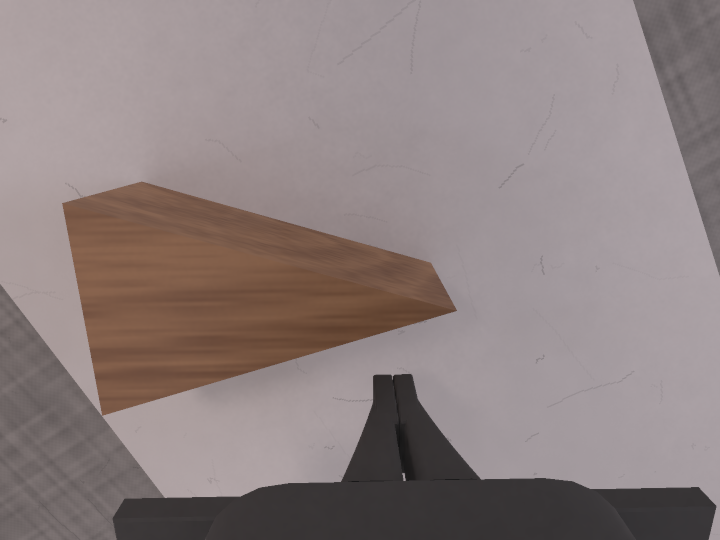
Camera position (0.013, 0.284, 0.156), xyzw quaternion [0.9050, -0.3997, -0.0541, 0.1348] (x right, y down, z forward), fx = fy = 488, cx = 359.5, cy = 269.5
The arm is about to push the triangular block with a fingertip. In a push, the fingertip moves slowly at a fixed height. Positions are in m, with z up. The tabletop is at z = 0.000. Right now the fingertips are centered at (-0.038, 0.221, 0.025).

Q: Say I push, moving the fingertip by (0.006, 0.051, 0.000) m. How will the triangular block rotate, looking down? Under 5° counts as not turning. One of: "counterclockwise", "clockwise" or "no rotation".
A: counterclockwise

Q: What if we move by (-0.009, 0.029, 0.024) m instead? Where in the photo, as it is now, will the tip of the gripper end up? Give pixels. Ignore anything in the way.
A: (291, 404)

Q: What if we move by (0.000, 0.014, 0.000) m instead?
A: (357, 368)

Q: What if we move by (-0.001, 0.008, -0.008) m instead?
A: (369, 370)
